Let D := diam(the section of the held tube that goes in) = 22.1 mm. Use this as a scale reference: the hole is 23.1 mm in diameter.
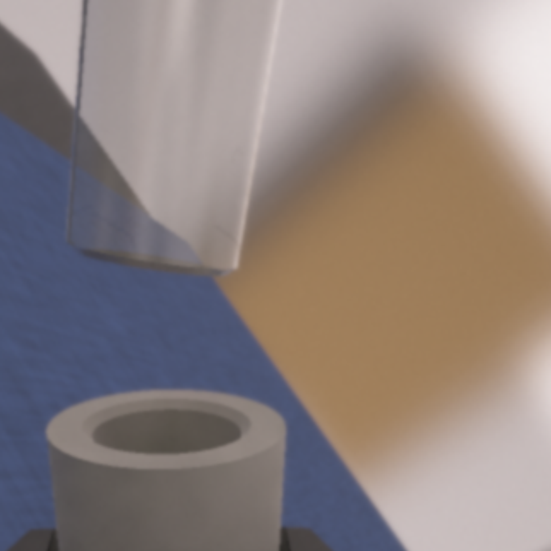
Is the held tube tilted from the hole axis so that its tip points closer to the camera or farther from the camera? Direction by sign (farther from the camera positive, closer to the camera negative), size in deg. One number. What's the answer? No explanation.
-1.1

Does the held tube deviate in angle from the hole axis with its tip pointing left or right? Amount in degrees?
left, 9.1°

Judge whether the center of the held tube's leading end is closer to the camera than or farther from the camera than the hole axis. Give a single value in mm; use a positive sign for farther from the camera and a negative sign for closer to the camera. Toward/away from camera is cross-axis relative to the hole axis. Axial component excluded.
-6.6

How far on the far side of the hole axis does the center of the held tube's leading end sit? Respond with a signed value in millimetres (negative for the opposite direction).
-6.6

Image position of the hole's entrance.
[166, 423]

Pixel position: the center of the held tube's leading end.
[151, 261]

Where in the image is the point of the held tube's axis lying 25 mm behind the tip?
[178, 33]

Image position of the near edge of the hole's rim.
[167, 450]

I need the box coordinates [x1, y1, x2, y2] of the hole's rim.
[91, 401, 241, 450]

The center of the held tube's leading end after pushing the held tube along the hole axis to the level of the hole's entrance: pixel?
[157, 438]
